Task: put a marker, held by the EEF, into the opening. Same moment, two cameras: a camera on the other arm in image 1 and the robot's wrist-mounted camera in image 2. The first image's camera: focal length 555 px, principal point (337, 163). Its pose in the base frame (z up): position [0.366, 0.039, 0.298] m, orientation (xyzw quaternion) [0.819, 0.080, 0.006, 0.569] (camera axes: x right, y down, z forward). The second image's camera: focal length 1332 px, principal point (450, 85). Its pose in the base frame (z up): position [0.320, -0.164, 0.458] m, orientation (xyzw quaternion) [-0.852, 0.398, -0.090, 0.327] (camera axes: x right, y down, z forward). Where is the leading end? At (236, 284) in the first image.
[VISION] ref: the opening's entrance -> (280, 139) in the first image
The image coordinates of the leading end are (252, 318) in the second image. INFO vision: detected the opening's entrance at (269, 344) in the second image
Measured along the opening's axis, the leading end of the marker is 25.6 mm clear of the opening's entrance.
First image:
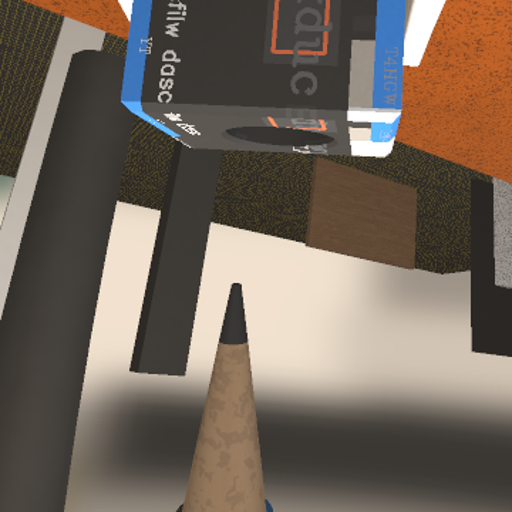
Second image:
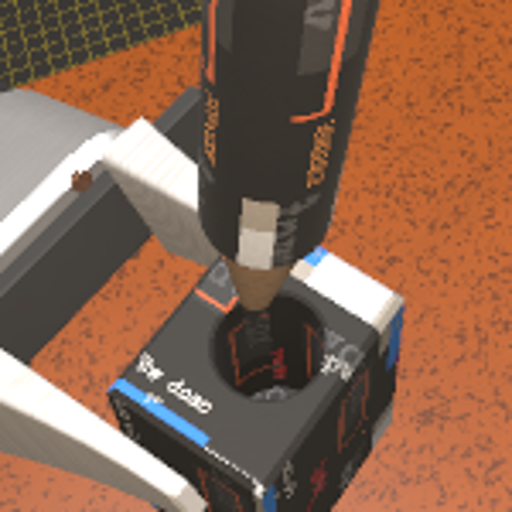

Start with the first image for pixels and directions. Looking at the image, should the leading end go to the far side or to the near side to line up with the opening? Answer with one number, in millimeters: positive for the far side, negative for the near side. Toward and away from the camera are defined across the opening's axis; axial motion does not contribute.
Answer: -3.8
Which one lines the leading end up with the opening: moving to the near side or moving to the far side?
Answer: near side
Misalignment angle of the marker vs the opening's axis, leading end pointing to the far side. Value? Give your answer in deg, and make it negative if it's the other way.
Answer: -6.0
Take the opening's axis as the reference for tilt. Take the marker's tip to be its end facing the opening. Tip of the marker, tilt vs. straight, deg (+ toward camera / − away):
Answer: 6.0°
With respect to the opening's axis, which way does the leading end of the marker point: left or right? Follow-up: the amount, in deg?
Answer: left, 1.6°
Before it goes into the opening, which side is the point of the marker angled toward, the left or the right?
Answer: It's angled toward the left.
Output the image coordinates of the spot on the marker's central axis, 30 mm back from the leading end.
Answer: (227, 459)
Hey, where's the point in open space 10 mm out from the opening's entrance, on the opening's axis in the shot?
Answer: (276, 195)
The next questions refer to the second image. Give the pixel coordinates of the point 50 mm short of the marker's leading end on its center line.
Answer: (270, 167)
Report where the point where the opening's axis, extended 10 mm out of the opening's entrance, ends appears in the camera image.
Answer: (267, 319)
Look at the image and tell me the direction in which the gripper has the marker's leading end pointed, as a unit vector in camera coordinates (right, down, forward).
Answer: [-0.17, 0.51, 0.85]
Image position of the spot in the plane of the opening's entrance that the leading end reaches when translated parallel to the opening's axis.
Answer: (260, 381)
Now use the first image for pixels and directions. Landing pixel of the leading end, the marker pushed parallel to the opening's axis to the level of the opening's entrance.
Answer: (248, 141)
